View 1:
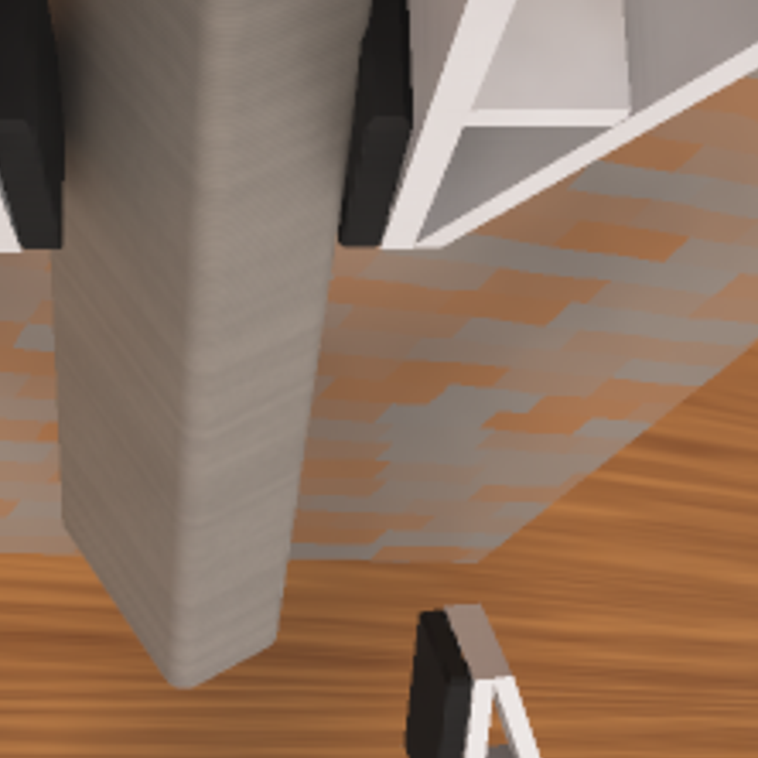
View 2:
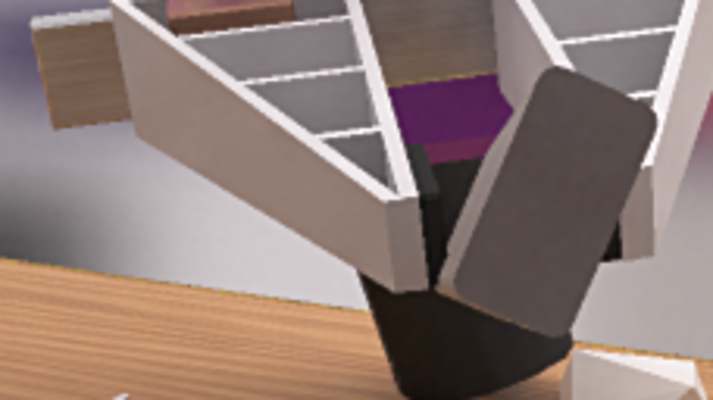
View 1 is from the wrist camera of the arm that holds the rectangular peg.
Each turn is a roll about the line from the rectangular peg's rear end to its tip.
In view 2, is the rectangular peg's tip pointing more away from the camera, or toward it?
Toward
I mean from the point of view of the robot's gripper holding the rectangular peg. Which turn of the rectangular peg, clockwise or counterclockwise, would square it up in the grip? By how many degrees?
Clockwise, 31 deg
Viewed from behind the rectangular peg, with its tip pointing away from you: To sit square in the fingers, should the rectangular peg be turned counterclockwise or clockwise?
Clockwise
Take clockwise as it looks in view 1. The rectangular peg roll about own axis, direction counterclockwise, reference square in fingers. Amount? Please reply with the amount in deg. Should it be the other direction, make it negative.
31
